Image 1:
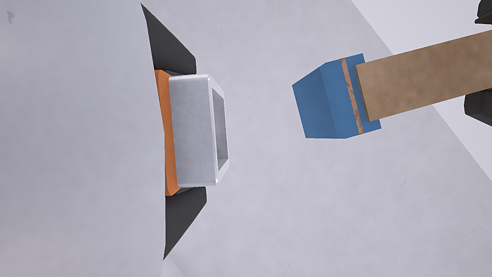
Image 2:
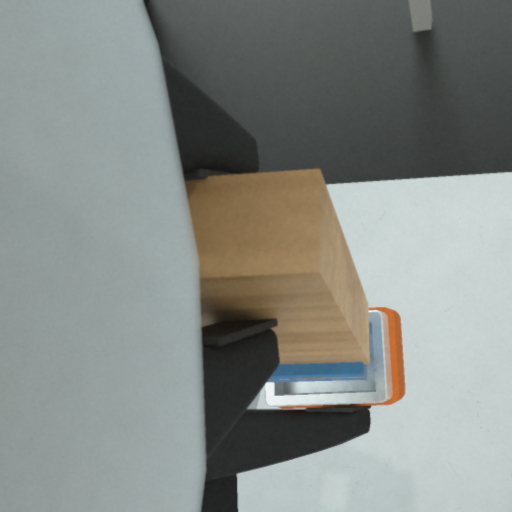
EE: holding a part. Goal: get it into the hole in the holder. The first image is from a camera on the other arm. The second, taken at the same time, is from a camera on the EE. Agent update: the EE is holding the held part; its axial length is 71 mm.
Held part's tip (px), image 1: (311, 107)
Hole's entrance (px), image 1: (221, 129)
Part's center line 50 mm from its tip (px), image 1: (472, 64)
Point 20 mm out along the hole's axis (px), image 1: (296, 123)
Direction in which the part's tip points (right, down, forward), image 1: [-0.96, 0.26, -0.10]
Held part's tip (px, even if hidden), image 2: (306, 343)
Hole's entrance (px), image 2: (322, 359)
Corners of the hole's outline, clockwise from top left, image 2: (271, 328), (371, 321), (375, 391), (274, 395)
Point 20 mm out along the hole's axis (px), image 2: (299, 360)
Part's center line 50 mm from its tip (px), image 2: (245, 278)
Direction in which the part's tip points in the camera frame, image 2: [0.12, 0.31, 0.94]
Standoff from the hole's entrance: 2.5 cm
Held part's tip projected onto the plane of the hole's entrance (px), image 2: (334, 343)
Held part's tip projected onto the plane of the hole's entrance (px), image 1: (221, 114)

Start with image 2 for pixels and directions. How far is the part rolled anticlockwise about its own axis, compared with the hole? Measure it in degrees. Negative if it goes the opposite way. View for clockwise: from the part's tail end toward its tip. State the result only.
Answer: -1

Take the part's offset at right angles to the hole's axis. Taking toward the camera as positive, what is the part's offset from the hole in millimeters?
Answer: 4 mm

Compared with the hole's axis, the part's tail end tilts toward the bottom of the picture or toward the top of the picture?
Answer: Up

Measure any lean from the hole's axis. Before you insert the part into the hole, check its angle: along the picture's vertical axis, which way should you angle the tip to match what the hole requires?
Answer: Up

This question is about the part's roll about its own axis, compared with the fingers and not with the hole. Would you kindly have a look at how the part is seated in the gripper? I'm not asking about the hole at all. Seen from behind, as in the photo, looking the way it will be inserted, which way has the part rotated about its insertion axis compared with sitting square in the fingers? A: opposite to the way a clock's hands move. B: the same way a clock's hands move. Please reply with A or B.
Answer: B

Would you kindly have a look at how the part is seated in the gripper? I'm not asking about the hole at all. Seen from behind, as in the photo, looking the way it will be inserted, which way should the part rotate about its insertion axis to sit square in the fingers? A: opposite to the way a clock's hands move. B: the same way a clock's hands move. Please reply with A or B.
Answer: A

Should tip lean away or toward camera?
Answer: toward

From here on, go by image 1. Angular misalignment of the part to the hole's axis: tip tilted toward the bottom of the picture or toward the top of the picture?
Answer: Down
